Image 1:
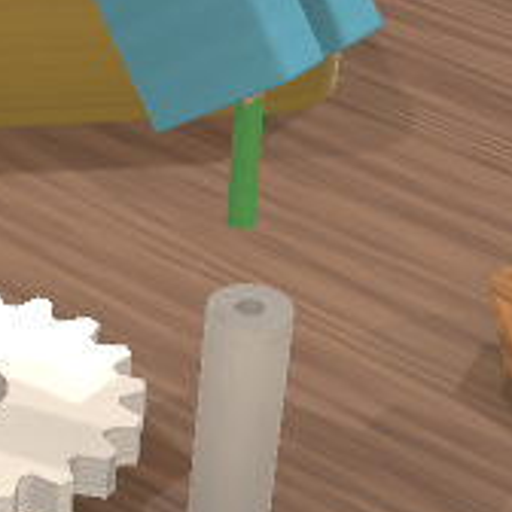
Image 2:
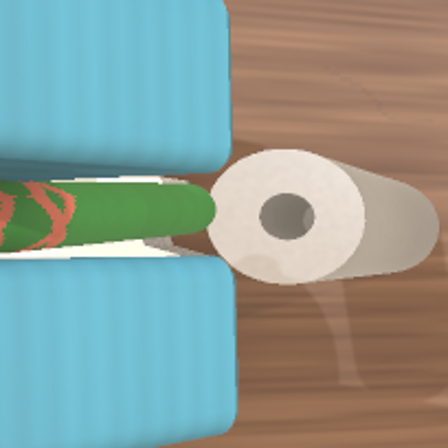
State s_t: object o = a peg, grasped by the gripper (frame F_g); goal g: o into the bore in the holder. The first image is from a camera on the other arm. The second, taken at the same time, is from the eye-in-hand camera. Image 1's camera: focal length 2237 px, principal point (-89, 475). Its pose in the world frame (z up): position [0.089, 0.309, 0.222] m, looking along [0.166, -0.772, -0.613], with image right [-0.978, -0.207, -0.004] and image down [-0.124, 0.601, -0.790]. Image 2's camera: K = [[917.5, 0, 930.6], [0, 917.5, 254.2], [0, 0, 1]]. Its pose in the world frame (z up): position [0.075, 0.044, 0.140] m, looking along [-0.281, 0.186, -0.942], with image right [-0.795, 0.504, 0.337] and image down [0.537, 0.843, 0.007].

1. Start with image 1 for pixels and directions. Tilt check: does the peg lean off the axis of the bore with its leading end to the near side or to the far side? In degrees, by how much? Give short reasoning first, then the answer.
Leading end at (241, 221)
10 mm back along its center line: (245, 163)
If it were straight, that would be at (247, 161)
The difference has a component of 1.8 px to the near side
At about 3.49 px/mm, that's 1.8 / 3.49 = 0.5 mm
Its back end leans asin(0.5 / 10) = 3° that way, so its leading end points to the far side
So: 3 degrees to the far side
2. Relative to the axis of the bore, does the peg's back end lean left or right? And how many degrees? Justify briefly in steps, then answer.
Leading end at (241, 221)
10 mm back along its center line: (245, 163)
If it were straight, that would be at (247, 161)
The difference has a component of 2.2 px left
At about 7.05 px/mm, that's 2.2 / 7.05 = 0.3 mm
Its back end leans asin(0.3 / 10) = 2° that way, so its leading end points right
So: 2 degrees left
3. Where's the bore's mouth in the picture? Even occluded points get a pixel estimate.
(250, 307)
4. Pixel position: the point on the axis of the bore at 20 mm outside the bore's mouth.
(262, 190)
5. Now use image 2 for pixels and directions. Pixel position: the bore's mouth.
(287, 216)
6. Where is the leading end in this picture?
(185, 208)
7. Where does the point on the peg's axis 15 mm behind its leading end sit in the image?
(88, 213)
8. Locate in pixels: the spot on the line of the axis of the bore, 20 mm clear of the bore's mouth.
(200, 207)
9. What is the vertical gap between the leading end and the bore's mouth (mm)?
13.4
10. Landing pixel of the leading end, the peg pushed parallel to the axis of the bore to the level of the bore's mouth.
(246, 214)
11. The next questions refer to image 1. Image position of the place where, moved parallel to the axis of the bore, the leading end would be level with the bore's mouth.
(233, 298)
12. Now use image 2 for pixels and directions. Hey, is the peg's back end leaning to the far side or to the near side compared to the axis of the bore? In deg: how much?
1 degree to the near side
